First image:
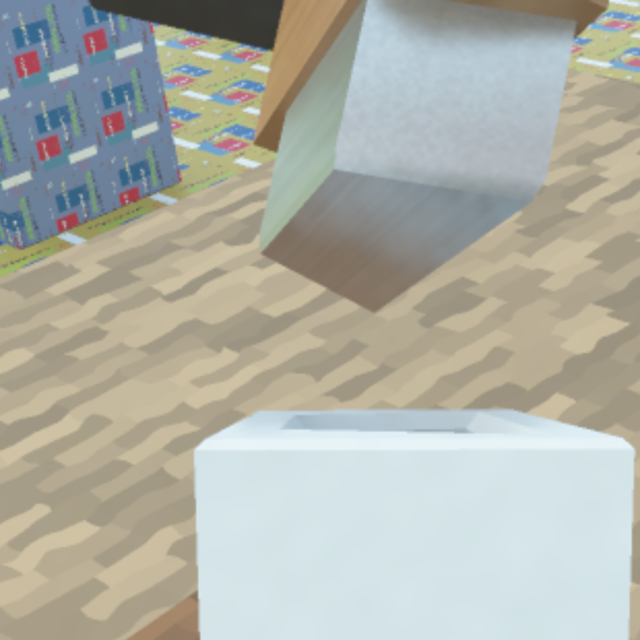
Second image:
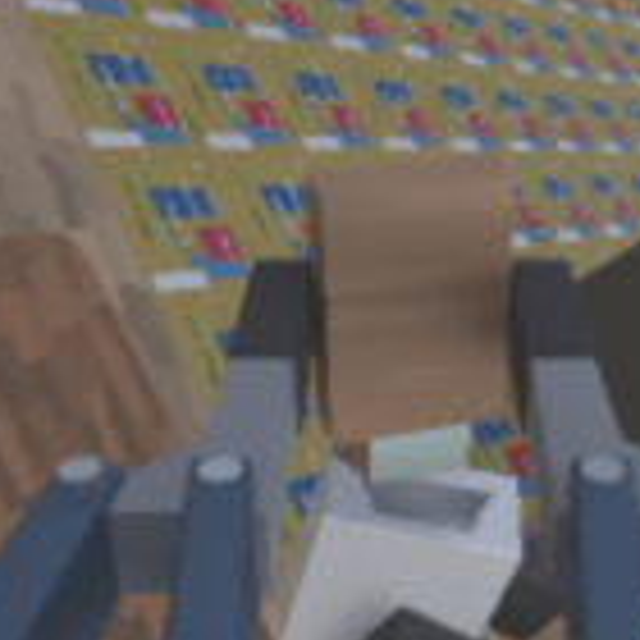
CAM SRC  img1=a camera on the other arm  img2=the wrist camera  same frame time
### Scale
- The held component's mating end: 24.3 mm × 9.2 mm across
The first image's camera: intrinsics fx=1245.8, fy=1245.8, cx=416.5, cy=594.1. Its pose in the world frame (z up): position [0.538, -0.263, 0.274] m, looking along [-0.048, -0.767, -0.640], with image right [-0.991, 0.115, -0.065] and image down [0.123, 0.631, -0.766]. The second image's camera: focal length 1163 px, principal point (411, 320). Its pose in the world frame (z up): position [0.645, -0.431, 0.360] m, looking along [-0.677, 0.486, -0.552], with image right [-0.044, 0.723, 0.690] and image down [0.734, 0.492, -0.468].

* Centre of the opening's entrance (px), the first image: (398, 420)
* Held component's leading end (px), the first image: (368, 241)
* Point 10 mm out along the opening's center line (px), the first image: (398, 222)
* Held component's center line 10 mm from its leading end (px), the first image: (404, 70)
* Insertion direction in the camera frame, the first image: [0.00, 0.98, 0.18]
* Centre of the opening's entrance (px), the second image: (424, 497)
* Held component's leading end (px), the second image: (410, 460)
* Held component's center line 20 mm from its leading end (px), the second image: (410, 354)
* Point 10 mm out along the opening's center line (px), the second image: (440, 458)
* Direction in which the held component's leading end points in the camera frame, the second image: [0.00, 0.88, 0.48]
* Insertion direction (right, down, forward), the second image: [-0.26, 0.73, 0.64]
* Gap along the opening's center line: 9.5 mm
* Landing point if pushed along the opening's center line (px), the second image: (395, 497)
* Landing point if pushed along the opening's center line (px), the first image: (369, 417)
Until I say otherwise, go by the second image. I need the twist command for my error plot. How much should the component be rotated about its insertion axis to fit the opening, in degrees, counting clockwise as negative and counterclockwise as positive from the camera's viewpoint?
-16°
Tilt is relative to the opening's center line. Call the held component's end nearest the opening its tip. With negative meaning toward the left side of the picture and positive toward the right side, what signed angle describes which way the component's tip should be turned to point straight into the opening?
-18°
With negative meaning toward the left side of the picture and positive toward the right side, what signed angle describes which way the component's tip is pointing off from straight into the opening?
+18°
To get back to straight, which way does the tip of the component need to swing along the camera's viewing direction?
Away from the camera
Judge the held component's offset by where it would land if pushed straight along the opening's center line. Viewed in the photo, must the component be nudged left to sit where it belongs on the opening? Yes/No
No
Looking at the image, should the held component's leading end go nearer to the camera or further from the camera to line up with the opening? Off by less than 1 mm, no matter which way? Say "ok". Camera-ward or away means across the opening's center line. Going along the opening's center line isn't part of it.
Further
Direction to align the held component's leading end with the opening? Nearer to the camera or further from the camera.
Further
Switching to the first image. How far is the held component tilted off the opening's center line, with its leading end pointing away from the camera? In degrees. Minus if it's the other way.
-15
